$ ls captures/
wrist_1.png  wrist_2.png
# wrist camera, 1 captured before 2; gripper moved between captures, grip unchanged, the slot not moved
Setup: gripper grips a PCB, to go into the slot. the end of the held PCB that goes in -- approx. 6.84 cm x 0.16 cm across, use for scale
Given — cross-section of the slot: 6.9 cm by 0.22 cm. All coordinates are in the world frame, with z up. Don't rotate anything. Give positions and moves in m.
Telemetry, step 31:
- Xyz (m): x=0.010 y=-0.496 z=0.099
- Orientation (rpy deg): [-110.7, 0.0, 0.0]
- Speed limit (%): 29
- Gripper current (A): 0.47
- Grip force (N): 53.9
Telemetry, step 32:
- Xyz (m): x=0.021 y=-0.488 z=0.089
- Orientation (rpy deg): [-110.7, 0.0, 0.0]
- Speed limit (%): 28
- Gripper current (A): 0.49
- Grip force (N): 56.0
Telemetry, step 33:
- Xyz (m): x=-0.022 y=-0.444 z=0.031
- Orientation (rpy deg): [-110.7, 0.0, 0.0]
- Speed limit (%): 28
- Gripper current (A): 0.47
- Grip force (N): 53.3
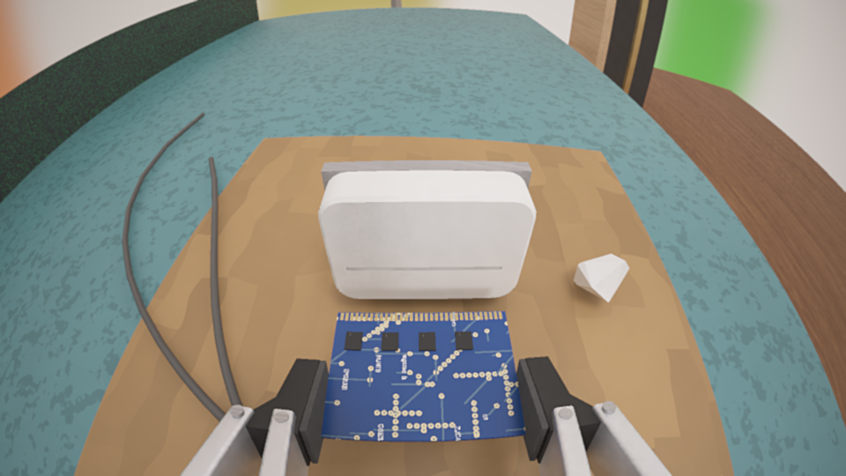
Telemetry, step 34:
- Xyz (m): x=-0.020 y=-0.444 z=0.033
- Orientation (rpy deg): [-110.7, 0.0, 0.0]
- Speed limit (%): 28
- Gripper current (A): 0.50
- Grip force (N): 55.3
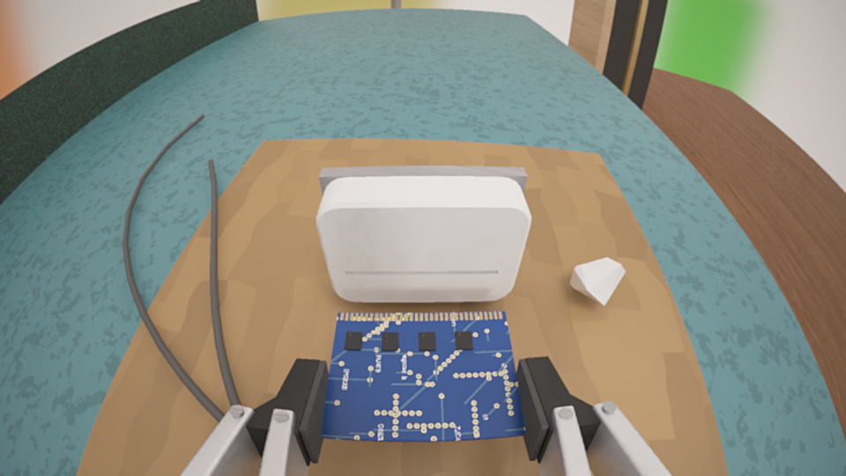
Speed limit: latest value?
28%
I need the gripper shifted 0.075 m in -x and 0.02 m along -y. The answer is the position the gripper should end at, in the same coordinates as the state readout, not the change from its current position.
x=-0.095 y=-0.464 z=0.033
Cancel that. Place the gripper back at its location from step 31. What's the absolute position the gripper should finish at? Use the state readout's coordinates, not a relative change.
x=0.010 y=-0.496 z=0.099
